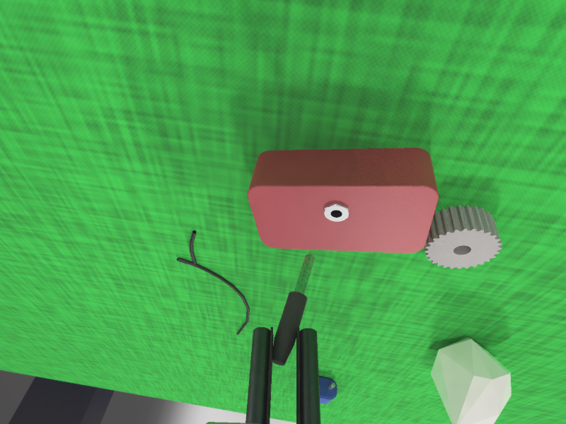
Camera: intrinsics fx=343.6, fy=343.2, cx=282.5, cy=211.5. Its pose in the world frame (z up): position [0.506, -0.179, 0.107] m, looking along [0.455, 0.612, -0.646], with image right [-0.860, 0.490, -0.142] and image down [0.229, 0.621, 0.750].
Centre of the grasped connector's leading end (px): (310, 256)
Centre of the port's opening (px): (336, 213)
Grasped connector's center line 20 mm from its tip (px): (296, 301)
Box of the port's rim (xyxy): [330, 209, 342, 217]
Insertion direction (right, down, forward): [0.14, -0.75, 0.65]
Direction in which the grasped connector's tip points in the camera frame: [0.30, -0.75, 0.59]
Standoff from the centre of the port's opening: 17.9 mm
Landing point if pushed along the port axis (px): (314, 221)
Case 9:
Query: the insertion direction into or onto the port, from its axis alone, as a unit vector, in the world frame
[0.00, 0.00, -1.00]
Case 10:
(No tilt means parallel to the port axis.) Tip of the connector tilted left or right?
Right
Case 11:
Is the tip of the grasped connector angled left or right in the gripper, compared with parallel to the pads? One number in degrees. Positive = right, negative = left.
16
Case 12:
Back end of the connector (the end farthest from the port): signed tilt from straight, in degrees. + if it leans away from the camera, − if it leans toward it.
2°
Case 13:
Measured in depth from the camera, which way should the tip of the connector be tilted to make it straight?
Away from the camera
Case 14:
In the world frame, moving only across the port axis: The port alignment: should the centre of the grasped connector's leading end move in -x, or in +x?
-x
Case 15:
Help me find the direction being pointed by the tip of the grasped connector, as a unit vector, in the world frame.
[-0.16, 0.05, -0.99]
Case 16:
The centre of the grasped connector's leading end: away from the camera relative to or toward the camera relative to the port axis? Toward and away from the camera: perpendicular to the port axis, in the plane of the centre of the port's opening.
Away
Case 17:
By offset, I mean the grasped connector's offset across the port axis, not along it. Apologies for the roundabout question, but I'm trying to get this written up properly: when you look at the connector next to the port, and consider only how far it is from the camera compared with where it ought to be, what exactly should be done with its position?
Move it closer to the camera
